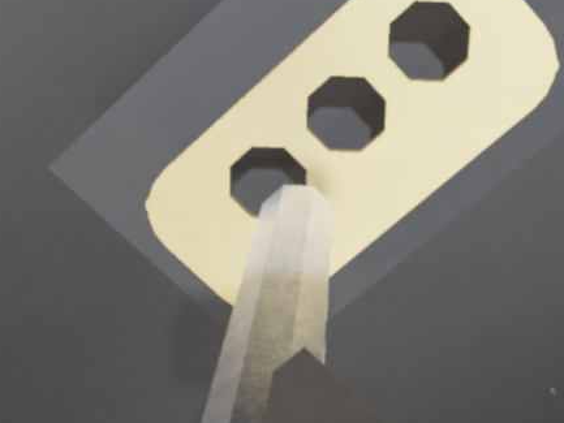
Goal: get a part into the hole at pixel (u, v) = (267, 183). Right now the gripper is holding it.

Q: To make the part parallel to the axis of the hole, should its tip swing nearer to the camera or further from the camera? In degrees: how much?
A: 0°

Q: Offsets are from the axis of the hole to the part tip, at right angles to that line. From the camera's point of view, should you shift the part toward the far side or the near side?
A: The near side

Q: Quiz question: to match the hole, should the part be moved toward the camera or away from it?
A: Toward it
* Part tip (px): (297, 218)
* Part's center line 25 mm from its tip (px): (290, 263)
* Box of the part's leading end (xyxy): [262, 185, 332, 249]
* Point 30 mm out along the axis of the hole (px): (254, 231)
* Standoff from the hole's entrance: 9.5 mm
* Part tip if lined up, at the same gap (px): (264, 197)
